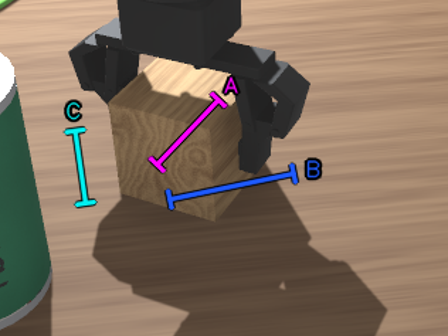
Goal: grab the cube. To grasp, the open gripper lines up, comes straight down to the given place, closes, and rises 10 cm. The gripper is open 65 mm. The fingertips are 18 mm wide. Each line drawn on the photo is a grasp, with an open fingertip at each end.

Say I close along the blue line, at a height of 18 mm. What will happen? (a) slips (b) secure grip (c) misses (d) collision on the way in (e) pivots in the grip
a
